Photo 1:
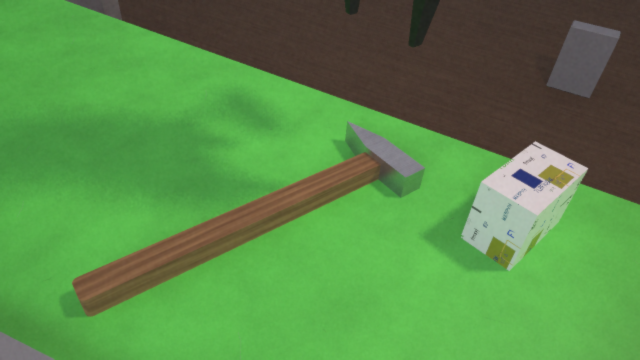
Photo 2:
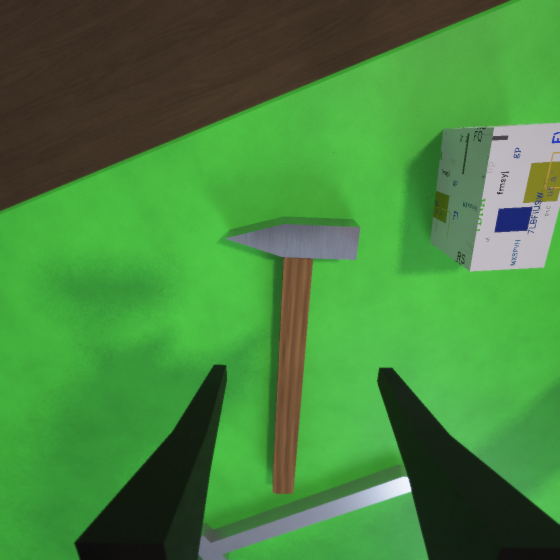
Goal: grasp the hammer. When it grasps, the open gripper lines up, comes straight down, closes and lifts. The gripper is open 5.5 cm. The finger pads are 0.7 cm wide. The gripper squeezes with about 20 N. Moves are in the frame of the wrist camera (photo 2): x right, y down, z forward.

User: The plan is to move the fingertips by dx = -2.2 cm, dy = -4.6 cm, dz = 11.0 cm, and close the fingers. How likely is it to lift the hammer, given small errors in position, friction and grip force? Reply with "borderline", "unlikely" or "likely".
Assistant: unlikely

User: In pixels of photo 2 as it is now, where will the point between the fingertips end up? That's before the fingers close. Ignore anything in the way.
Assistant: (260, 262)

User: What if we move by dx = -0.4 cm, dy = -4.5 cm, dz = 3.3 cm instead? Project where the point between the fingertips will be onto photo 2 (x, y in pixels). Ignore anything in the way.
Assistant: (288, 256)

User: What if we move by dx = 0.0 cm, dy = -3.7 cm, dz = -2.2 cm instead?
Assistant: (307, 269)

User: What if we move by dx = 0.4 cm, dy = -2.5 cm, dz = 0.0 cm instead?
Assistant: (314, 303)

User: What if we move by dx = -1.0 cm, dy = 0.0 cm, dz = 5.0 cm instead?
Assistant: (276, 346)
